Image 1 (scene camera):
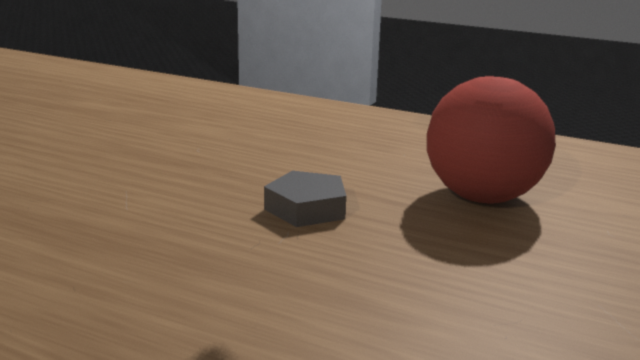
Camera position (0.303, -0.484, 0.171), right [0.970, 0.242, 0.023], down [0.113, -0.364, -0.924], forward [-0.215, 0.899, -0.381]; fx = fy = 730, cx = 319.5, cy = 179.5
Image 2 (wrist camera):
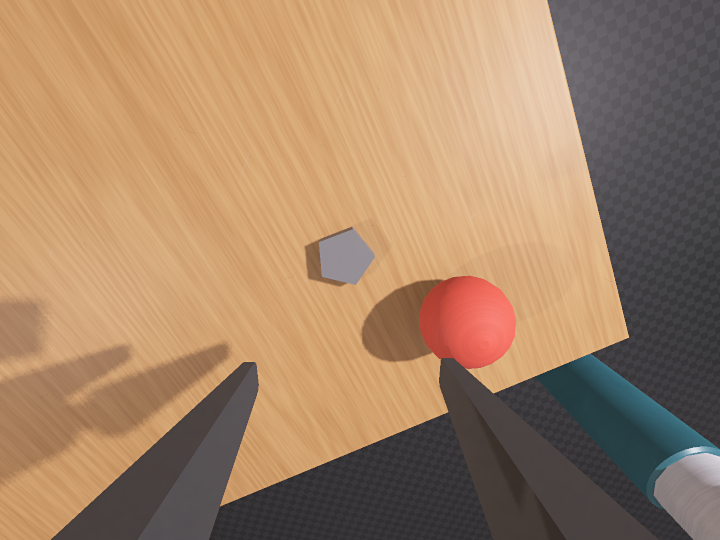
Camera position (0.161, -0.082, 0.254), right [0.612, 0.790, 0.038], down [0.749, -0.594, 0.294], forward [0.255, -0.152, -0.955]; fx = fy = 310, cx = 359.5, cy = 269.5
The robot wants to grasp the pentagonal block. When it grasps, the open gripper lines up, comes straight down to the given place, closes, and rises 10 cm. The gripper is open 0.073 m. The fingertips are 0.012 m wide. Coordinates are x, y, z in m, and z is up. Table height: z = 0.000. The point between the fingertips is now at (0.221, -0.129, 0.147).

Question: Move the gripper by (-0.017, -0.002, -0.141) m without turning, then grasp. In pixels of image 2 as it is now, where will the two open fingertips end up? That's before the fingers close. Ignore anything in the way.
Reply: (289, 255) and (378, 254)

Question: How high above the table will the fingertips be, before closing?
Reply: 0.006 m

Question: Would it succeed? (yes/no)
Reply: yes

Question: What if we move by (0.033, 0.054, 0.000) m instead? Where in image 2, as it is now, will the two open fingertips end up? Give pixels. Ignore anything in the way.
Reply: (415, 356) and (593, 352)

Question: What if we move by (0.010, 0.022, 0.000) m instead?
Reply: (316, 361) and (498, 357)
